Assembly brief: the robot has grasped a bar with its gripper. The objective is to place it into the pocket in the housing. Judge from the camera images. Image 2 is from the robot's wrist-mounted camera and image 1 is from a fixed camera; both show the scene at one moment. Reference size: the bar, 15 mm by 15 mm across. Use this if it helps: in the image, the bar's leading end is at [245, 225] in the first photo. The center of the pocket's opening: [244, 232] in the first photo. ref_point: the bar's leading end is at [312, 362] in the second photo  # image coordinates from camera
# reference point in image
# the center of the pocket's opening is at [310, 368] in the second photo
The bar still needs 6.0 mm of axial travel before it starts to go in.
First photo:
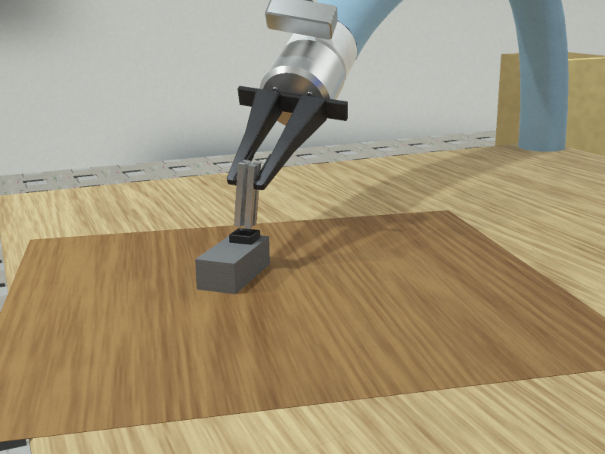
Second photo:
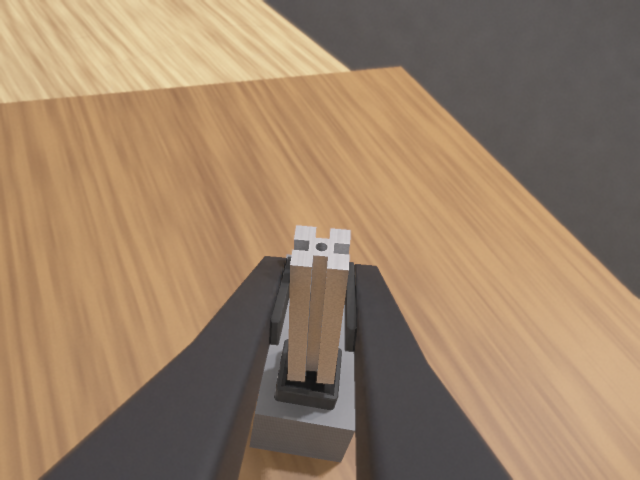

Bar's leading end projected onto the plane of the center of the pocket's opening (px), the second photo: [309, 371]
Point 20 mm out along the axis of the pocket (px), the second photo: [319, 334]
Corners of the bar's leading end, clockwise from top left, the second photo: [292, 341], [336, 345], [333, 384], [287, 380]
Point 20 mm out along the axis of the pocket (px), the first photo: [243, 209]
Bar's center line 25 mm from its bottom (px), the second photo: [316, 316]
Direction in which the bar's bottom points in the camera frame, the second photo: [-0.06, 0.71, 0.70]
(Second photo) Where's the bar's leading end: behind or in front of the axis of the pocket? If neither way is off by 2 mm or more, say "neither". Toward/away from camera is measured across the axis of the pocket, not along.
neither
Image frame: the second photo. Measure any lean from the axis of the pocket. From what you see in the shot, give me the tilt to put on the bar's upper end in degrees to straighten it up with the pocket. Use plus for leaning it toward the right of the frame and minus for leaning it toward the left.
6.1°
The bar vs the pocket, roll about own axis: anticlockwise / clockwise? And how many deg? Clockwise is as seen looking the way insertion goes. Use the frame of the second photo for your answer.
1.6° anticlockwise
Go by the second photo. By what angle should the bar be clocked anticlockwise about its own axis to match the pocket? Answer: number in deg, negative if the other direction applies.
-1.6
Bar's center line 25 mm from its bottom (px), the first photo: [247, 197]
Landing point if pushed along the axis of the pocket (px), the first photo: [245, 231]
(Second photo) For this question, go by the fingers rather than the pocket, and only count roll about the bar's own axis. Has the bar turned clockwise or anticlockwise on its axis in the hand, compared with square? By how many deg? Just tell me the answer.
0.0°
